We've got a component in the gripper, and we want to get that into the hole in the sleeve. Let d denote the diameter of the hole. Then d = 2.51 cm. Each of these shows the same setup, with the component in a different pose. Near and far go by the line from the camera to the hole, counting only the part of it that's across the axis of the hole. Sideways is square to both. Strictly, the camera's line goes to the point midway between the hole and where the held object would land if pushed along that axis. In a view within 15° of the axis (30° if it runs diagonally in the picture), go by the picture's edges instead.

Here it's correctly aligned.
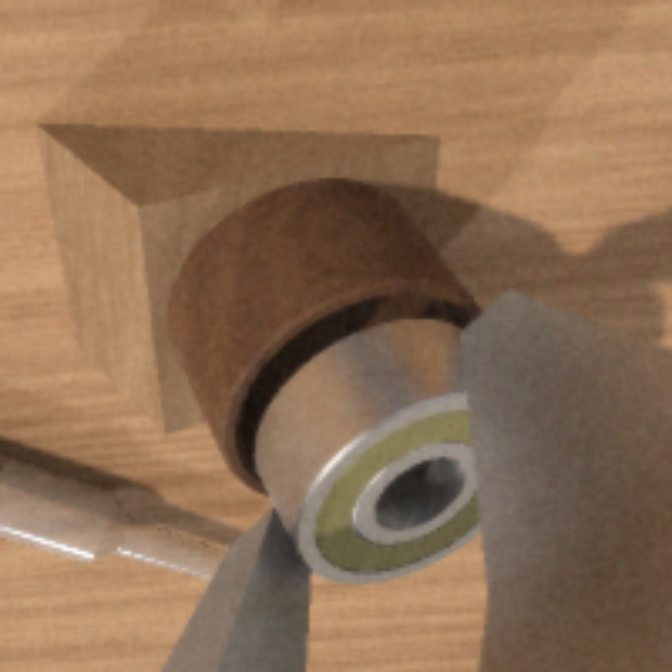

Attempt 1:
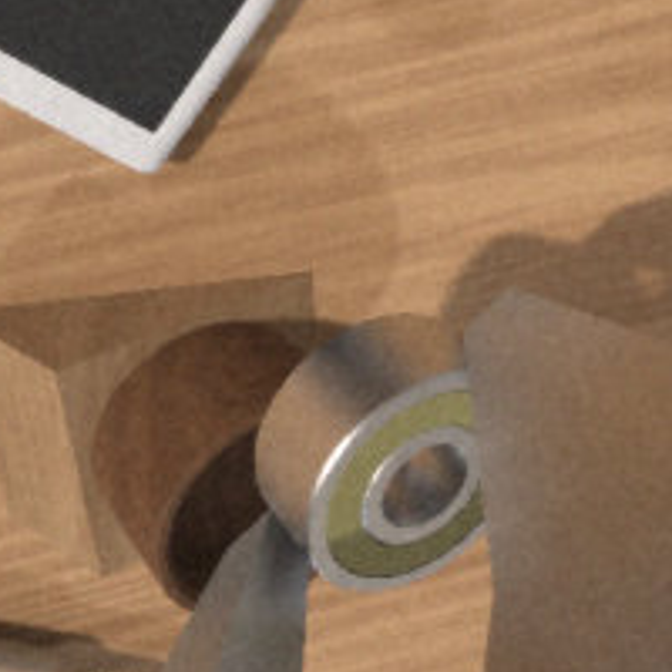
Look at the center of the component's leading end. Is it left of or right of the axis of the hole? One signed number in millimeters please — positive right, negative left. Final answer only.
+13

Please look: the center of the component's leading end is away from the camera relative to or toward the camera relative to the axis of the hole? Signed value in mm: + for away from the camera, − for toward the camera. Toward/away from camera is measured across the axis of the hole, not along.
-15

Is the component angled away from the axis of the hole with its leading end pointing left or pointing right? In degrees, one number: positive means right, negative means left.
+3

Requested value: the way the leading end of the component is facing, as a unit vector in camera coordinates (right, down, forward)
[-0.52, -0.45, 0.73]

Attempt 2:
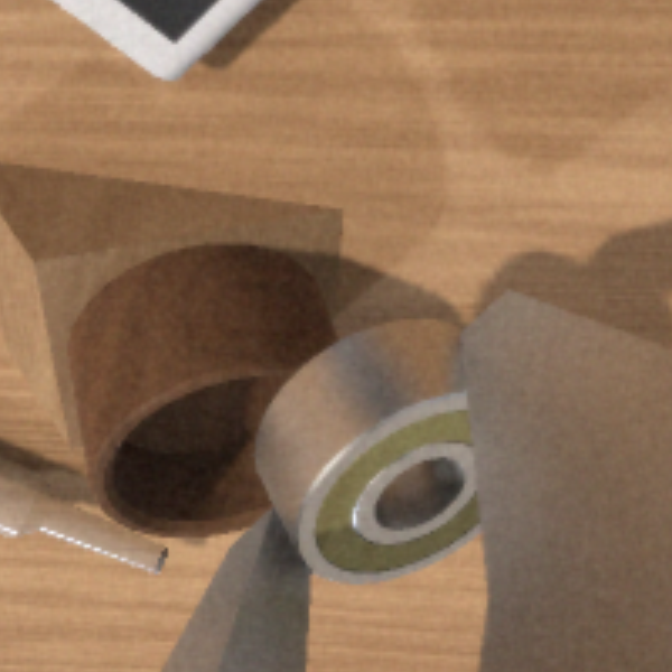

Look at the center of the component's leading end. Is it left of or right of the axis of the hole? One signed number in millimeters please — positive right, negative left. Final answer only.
+15

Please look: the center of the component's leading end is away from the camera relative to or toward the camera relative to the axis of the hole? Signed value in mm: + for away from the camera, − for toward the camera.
-8

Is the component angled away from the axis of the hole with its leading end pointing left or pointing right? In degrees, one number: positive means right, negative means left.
-8

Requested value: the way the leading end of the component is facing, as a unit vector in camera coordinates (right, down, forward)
[-0.42, -0.58, 0.70]
